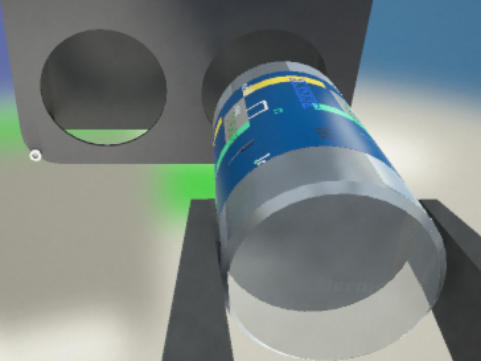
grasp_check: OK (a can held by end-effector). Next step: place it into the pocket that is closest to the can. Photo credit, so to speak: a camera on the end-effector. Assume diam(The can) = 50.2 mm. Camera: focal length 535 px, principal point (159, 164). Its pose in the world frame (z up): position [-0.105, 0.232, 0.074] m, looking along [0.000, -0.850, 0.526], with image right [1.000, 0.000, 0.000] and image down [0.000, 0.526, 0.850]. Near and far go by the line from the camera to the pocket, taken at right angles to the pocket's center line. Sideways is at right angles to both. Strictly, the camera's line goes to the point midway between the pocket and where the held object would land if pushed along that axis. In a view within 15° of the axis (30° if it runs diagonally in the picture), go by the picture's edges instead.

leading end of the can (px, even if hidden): (277, 123)
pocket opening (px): (264, 91)
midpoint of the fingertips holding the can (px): (307, 219)
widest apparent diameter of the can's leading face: 122 px
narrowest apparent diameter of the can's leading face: 109 px
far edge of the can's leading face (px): (297, 172)
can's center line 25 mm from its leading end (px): (286, 149)
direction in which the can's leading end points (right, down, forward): [0.07, -0.43, 0.90]
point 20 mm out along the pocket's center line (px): (273, 112)
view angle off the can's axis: 23°
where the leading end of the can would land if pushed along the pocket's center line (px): (267, 98)
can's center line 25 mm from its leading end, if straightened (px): (290, 156)

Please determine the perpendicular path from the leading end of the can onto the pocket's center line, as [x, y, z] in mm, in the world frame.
[-1.5, 0.0, -3.0]

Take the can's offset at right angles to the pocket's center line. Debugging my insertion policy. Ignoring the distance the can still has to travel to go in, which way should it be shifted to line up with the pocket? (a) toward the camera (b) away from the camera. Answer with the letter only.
a

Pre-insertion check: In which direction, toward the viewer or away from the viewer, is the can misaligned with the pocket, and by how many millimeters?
Away from the viewer, 3 mm

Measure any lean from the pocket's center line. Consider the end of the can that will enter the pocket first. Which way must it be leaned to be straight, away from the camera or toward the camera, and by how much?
Toward the camera, 7°

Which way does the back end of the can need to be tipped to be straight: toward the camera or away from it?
The back end needs to be tipped away from the camera.

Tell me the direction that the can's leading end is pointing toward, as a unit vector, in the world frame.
[0.07, -0.99, 0.10]

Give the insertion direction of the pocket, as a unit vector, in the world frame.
[0.00, -1.00, 0.00]

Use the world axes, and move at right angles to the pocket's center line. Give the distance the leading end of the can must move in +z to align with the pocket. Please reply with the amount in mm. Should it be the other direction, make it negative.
-3

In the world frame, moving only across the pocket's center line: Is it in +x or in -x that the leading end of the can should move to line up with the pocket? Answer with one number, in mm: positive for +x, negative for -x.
-1

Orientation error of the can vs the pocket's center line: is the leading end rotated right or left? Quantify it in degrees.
1° right
